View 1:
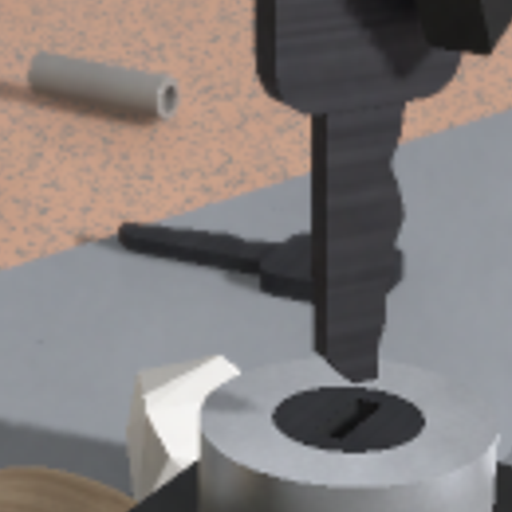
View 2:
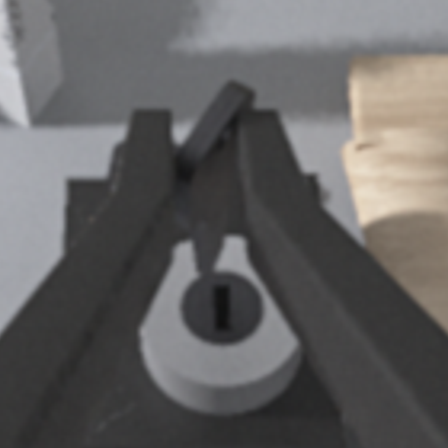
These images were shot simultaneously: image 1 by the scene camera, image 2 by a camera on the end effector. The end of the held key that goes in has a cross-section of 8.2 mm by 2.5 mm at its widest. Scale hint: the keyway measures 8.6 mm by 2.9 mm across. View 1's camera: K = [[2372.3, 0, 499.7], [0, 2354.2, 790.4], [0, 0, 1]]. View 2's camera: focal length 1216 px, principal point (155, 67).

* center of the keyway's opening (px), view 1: (348, 418)
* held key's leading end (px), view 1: (358, 377)
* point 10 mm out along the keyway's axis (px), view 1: (351, 318)
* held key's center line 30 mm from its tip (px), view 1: (360, 40)
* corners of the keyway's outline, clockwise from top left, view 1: (313, 432), (356, 398), (383, 405), (341, 439)
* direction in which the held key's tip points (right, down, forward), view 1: [-0.04, 0.85, 0.53]
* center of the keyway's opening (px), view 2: (222, 307)
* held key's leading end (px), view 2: (205, 269)
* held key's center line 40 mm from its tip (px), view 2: (213, 131)
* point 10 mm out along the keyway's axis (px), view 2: (222, 277)
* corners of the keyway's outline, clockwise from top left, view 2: (212, 284), (229, 284), (231, 330), (214, 331)
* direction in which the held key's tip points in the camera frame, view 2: [0.00, 0.61, 0.79]
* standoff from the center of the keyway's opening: 6.3 mm
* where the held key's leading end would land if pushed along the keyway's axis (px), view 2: (205, 288)
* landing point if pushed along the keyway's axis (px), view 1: (357, 440)
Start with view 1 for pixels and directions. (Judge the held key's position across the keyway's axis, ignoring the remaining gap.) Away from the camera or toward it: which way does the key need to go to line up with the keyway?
away
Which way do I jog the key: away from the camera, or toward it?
away
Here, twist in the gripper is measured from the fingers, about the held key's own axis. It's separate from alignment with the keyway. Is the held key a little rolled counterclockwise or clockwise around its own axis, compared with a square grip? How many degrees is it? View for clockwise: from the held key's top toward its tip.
clockwise, 32°
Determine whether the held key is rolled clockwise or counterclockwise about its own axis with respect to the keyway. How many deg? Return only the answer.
clockwise, 32°
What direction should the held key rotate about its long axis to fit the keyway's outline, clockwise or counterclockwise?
counterclockwise
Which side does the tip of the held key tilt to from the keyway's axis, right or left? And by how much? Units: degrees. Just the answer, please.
right, 1°
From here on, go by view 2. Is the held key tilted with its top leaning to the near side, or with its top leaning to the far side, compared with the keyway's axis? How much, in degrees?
near side, 1°
